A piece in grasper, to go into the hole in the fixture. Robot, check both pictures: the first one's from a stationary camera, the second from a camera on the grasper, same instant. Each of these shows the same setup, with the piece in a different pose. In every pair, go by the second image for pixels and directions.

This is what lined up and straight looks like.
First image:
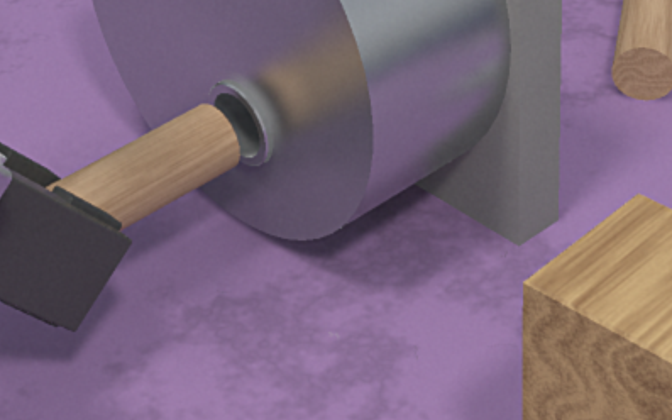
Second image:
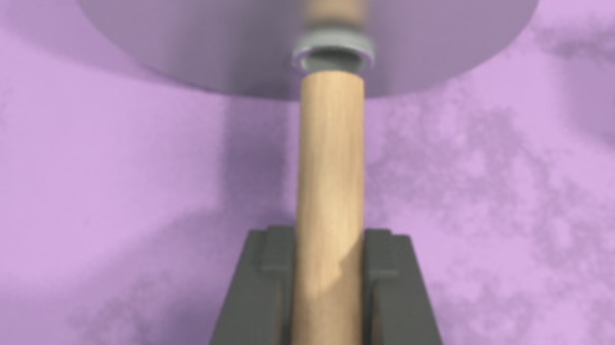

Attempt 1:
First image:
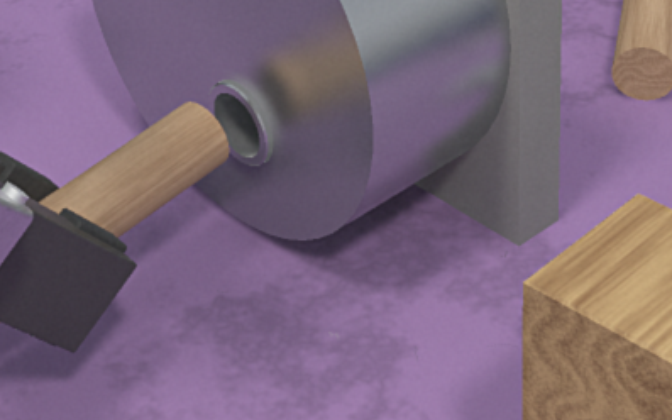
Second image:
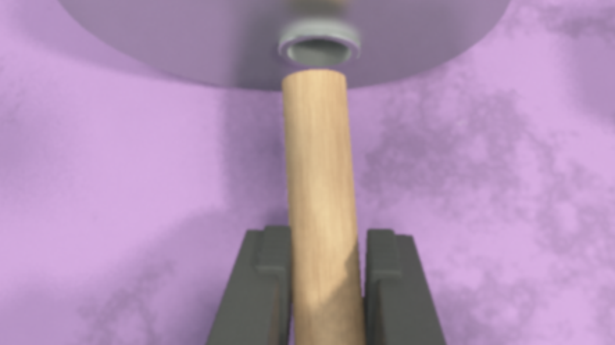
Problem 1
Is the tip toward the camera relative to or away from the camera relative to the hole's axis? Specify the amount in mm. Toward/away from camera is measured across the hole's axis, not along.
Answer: 1.6 mm toward

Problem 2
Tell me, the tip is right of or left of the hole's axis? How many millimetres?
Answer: 1.1 mm left

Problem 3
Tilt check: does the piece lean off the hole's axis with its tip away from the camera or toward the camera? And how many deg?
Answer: 2° toward

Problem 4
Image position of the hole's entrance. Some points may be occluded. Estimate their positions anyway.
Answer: [319, 53]

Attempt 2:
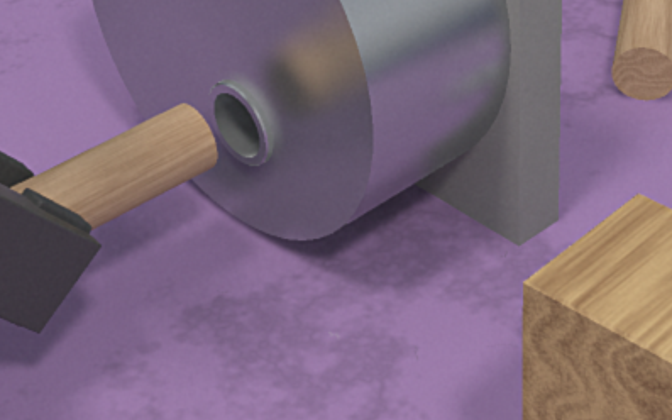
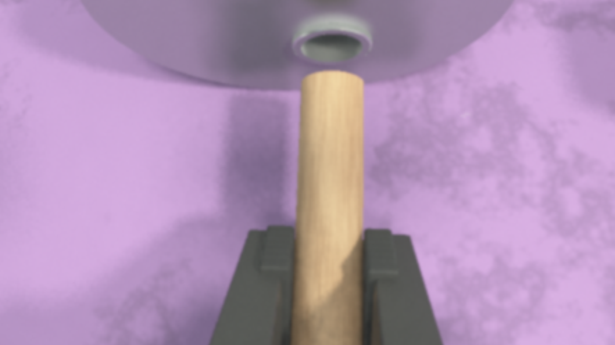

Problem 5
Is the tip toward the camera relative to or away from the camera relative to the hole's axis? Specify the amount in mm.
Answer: 2.8 mm toward

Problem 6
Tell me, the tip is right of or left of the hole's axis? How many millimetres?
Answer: 0.1 mm left

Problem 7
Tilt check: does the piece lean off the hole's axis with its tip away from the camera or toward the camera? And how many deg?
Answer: 0°

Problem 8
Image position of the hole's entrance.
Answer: [332, 48]
